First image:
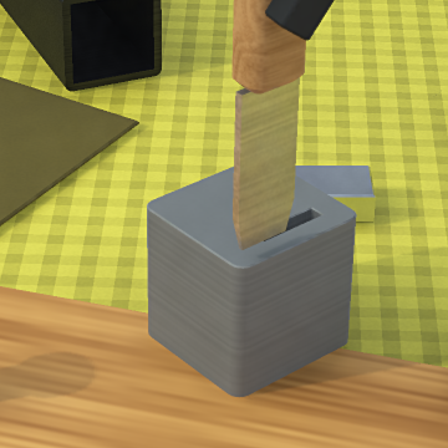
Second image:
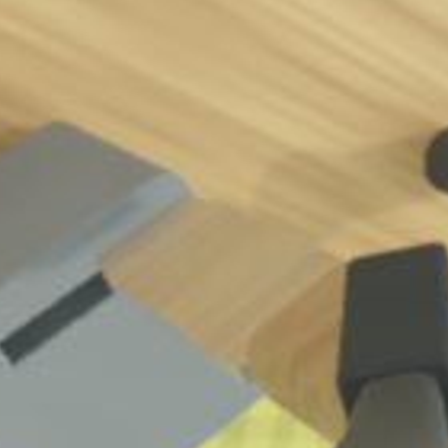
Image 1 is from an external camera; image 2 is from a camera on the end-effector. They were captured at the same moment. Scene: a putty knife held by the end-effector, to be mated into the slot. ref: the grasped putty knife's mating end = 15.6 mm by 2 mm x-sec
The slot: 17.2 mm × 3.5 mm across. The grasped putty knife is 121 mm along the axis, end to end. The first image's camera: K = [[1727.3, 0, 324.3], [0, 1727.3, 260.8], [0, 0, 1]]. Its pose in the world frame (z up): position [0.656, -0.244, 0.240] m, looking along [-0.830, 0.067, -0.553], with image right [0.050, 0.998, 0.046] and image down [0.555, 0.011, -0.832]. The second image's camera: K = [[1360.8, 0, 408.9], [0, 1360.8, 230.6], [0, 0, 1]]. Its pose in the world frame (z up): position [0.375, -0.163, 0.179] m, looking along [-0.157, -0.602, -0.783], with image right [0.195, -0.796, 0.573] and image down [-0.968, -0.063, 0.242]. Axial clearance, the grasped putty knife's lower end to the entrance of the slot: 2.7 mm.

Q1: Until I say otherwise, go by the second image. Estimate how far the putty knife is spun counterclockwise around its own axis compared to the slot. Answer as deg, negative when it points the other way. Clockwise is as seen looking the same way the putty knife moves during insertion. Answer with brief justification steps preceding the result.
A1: Across its leading end, its midline runs from (96, 261) to (182, 200)
Matched to the slot, that would run from (96, 261) to (182, 200)
So it's rolled about 0°
Final answer: 0
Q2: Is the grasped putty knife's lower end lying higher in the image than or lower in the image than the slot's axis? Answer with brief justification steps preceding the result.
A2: Leading end at (140, 230), slot at (67, 311)
Gap along the axis ≈ 2.7 mm
Pushed straight in, it lands at (130, 224)
Its miss has a component of 73.4 px up in the image
Scale that way ≈ 8.16 px/mm
Offset = 73.4 / 8.16 = 9.0 mm
Final answer: Higher
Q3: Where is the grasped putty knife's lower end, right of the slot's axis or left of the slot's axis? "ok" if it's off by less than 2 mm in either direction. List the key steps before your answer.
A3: Leading end at (140, 230), slot at (67, 311)
Gap along the axis ≈ 2.7 mm
Pushed straight in, it lands at (130, 224)
Its miss has a component of 69.2 px right
Scale that way ≈ 8.27 px/mm
Offset = 69.2 / 8.27 = 8.4 mm
Final answer: Right
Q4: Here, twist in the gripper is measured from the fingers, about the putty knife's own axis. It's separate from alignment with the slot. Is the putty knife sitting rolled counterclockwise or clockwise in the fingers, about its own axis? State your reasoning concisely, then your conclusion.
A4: Across its leading end, its midline runs from (96, 261) to (182, 200)
Square in the fingers, that would run from (92, 253) to (186, 208)
So it's rolled about 11° counterclockwise
Final answer: Counterclockwise
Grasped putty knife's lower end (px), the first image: (262, 239)
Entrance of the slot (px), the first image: (288, 223)
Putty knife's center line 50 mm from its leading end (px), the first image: (270, 29)
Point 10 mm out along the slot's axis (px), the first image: (289, 185)
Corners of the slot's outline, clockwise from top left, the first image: (253, 233), (311, 207), (322, 214), (264, 240)
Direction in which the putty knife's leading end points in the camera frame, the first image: [-0.05, 0.83, 0.56]
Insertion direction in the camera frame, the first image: [-0.05, 0.83, 0.55]
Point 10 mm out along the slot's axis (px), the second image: (101, 337)
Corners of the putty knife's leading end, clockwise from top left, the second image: (94, 258), (180, 196), (184, 203), (98, 264)
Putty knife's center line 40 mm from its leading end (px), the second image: (319, 333)
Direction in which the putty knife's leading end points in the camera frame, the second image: [-0.57, -0.24, 0.79]
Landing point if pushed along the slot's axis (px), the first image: (262, 250)
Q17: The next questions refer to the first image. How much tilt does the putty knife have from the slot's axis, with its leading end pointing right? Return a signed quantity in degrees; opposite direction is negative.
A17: 0
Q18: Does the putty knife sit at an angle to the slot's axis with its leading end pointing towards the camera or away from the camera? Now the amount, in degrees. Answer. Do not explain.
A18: 0 deg
